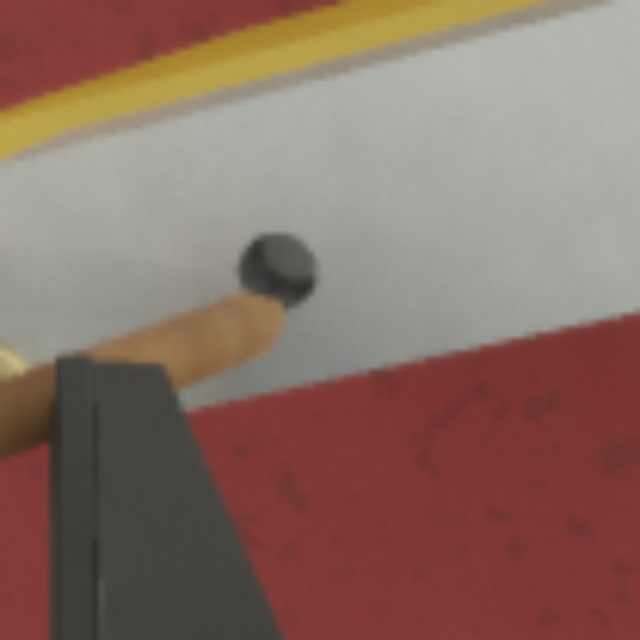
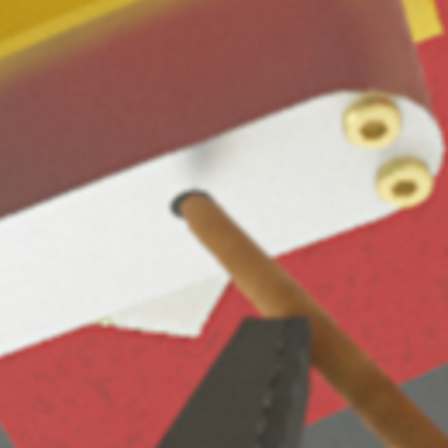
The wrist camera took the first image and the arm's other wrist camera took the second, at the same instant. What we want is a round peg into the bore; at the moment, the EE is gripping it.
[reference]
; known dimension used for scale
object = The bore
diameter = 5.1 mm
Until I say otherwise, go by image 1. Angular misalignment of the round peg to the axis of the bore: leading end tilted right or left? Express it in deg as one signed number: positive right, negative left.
26
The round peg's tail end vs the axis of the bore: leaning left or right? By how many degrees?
Left, 26°
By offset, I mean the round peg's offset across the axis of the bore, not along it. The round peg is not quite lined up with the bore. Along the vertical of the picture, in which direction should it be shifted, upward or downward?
Upward
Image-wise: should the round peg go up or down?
Up
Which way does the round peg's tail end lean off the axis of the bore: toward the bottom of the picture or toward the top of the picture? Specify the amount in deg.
Down, 5°
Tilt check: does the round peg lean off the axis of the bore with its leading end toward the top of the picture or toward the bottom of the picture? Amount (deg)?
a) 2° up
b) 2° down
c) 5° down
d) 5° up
d
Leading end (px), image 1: (270, 316)
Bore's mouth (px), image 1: (277, 271)
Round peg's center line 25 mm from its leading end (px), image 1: (23, 411)
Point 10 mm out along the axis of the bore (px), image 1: (257, 296)
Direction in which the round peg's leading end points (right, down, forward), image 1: [0.70, -0.21, 0.68]
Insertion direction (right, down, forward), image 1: [0.31, -0.16, 0.94]
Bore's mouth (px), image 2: (192, 205)
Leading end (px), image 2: (192, 204)
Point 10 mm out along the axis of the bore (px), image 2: (200, 280)
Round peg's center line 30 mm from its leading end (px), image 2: (361, 384)
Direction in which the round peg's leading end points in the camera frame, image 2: [-0.56, -0.56, 0.61]
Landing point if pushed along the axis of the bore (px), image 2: (190, 188)
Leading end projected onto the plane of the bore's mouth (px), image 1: (274, 310)
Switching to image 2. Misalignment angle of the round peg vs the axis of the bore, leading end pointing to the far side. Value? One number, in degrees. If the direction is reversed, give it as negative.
8
